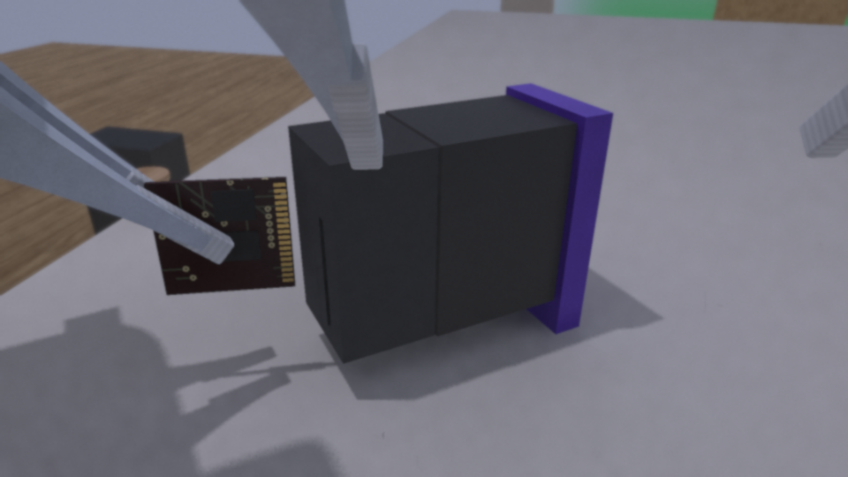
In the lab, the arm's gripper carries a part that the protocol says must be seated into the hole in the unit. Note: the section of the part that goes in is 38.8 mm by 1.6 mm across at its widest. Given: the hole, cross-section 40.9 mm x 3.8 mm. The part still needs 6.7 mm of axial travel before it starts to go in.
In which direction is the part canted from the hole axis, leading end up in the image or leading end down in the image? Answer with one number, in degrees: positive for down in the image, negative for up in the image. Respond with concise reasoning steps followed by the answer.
Leading end at (291, 233)
30 mm back along its center line: (193, 239)
If it were straight, that would be at (193, 254)
The difference has a component of 16.3 px up in the image
At about 3.27 px/mm, that's 16.3 / 3.27 = 5.0 mm
Its tail end leans asin(5.0 / 30) = 10° that way, so its leading end points down in the image
So: +10

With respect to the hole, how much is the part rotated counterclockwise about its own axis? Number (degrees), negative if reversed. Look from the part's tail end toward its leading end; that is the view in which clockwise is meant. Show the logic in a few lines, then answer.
Across its leading end, its midline runs from (286, 177) to (295, 285)
Matched to the hole, that would run from (286, 177) to (295, 285)
So it's rolled about 0°
So: 0

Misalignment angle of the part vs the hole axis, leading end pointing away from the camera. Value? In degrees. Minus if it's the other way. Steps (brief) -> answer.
If it were straight, the part would be seen about 78° from end-on
It's seen about 93° from end-on
Its tail end leans 93 - 78 = 15° farther from the camera, so its leading end points closer to the camera
So: -15

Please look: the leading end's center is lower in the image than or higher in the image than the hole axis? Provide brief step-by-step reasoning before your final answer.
Leading end at (291, 233), hole at (325, 276)
Gap along the axis ≈ 6.7 mm
Pushed straight in, it lands at (311, 229)
Its miss has a component of 48.5 px up in the image
Scale that way ≈ 3.1 px/mm
Offset = 48.5 / 3.1 = 15.6 mm
So: Higher

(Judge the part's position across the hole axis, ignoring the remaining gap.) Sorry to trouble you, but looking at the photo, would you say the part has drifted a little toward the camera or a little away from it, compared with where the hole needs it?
away

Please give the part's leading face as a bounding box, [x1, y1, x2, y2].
[286, 176, 295, 286]

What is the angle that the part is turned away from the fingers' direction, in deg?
47

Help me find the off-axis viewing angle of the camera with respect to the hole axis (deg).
76

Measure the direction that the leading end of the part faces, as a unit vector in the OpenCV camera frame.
[0.98, -0.06, 0.17]

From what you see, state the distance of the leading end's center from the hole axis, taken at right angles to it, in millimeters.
16.2
